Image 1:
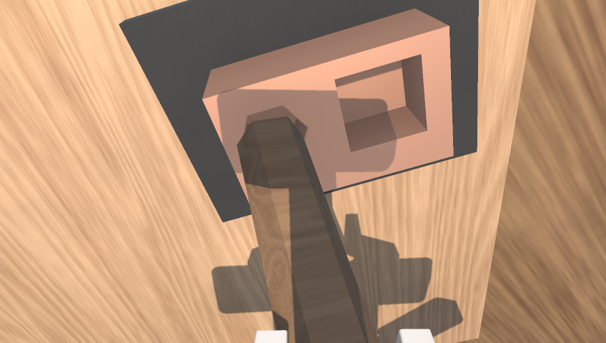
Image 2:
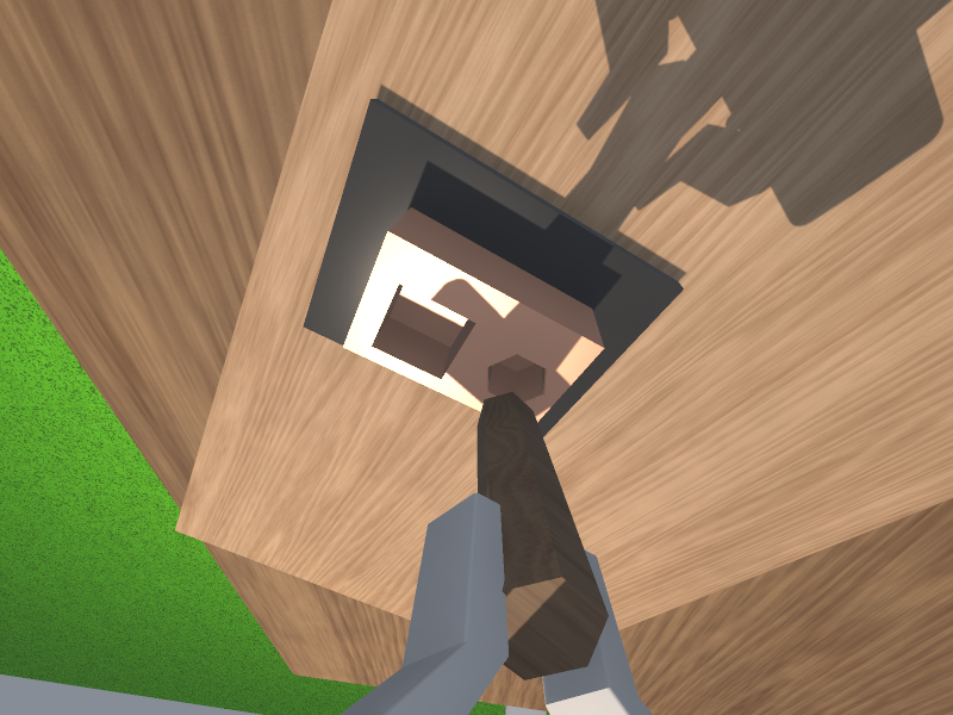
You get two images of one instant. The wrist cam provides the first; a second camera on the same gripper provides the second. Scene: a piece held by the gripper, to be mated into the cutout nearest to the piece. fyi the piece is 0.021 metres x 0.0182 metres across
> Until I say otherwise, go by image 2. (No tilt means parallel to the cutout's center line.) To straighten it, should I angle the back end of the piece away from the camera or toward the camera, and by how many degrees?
Away from the camera, 20 degrees
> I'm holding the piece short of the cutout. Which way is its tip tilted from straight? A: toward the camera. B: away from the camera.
B
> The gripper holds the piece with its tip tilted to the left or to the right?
The tip is tilted to the left.
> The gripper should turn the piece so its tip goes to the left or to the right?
So the tip goes to the right.
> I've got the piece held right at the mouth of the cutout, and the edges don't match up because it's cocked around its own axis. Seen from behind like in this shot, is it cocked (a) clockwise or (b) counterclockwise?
a
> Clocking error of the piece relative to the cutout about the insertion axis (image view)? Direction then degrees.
CW 15 deg
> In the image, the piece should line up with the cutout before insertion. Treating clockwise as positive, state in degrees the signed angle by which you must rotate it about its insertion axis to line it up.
-15°
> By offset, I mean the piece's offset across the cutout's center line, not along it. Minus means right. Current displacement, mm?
3.5 mm
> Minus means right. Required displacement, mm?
-3.5 mm
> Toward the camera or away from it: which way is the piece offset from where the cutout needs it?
Away
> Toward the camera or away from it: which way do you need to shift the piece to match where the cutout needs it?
Toward
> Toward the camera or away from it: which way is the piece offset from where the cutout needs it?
Away
